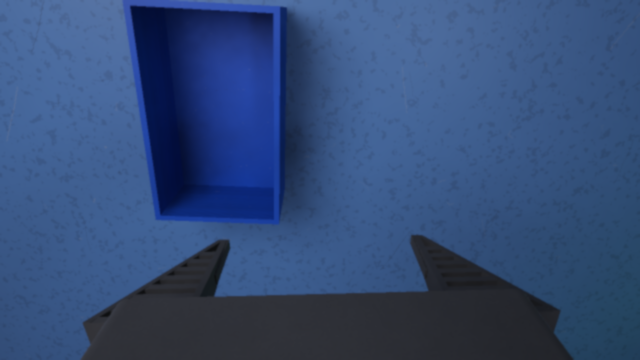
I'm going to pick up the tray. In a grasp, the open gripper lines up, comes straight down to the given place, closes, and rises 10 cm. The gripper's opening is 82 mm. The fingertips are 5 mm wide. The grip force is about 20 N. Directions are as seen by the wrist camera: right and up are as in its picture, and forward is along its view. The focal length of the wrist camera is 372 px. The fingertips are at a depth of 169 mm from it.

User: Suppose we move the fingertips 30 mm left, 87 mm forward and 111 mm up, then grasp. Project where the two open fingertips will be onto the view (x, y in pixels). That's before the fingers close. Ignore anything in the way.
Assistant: (217, 60) and (336, 57)

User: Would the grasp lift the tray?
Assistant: Yes
